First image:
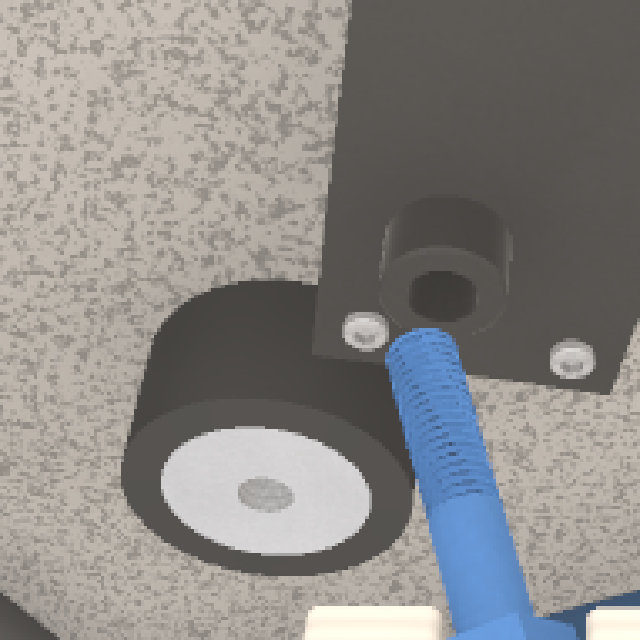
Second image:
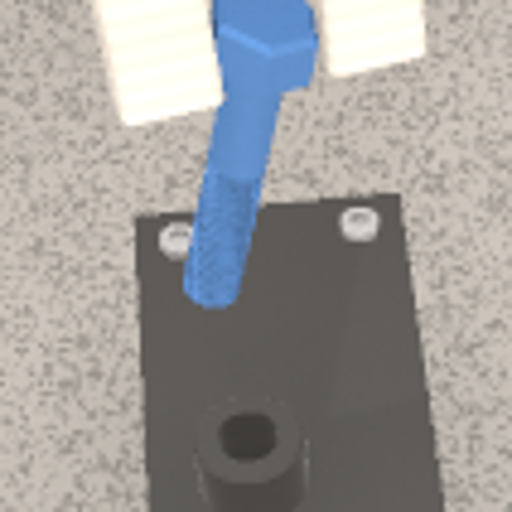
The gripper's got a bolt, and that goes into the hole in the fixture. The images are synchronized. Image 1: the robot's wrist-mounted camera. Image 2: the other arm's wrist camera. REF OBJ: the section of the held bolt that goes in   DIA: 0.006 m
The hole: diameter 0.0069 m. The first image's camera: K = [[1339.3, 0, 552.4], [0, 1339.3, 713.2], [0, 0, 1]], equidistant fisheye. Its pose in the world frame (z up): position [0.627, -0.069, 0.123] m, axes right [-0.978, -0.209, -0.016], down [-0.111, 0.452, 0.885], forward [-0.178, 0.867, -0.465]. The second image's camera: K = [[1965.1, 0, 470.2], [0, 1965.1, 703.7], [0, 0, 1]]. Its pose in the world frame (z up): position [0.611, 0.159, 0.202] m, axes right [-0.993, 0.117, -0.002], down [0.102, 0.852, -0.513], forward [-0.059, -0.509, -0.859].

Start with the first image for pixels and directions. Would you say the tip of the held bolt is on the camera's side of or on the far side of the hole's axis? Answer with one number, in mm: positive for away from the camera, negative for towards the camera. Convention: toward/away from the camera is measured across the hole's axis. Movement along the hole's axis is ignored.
-8.2
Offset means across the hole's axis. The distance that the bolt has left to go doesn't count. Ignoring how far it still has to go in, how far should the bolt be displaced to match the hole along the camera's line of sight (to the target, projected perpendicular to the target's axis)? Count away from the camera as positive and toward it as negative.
+8.2 mm
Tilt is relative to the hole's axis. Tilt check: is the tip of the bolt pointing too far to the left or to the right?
left
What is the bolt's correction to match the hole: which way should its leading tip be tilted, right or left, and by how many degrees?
Right, 15 degrees
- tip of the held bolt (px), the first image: (420, 351)
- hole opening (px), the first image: (442, 296)
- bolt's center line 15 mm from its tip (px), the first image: (458, 492)
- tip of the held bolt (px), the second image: (210, 288)
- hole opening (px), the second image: (248, 436)
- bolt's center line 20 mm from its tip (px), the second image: (241, 140)
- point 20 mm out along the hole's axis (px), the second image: (228, 311)
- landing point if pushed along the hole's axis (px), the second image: (226, 381)
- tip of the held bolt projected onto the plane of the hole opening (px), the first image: (433, 231)
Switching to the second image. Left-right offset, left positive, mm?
1.5 mm
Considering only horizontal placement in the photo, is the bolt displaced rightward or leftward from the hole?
It's displaced leftward.
